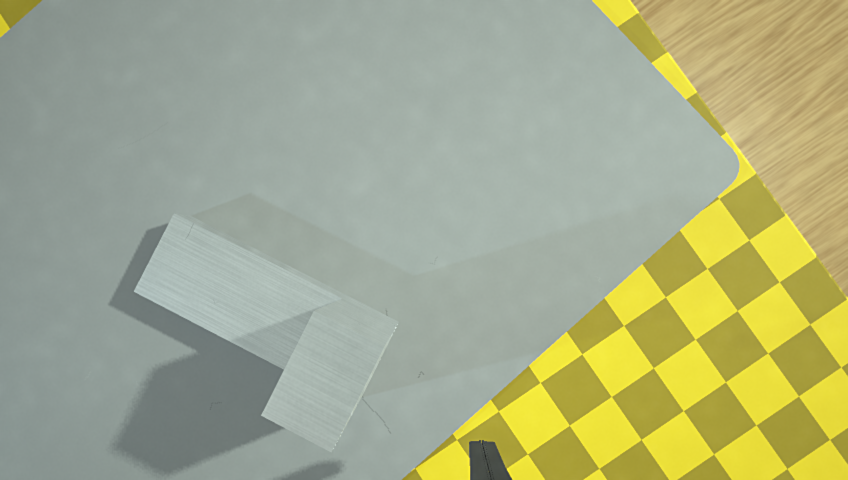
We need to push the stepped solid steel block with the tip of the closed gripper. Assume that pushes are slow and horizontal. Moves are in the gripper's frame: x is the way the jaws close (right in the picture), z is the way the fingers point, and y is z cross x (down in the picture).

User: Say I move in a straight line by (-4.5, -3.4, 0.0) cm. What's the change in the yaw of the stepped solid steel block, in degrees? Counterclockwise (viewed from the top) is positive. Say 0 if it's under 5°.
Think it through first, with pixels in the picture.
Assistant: The push goes from (481, 446) to (332, 330).
In the picture, it goes mostly left.
The center of mass is at (297, 330). Projected to the push's height, it's at (277, 340).
The push's line passes above the center of mass.
Pushing left, above the center of mass, turns it counterclockwise.
Answer: 13
